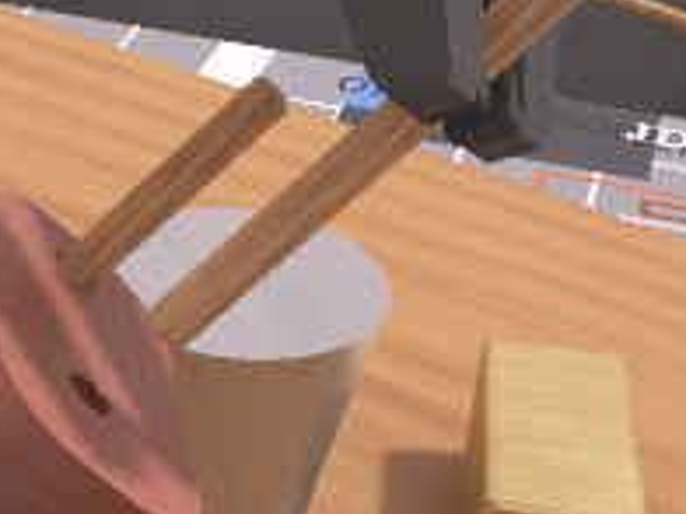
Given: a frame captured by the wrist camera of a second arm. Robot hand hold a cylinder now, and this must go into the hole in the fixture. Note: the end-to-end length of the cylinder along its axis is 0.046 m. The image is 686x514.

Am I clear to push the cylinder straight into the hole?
Yes. It's lined up and straight, so slide it straight in.
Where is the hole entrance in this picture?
(91, 392)
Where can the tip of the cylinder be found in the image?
(161, 332)
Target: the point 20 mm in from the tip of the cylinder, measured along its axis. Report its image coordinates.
(347, 168)
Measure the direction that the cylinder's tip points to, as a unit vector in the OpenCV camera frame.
[-0.69, 0.65, 0.30]
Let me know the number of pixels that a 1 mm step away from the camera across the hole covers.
4.3
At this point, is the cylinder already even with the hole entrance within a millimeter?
no
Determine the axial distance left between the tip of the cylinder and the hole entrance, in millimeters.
8 mm
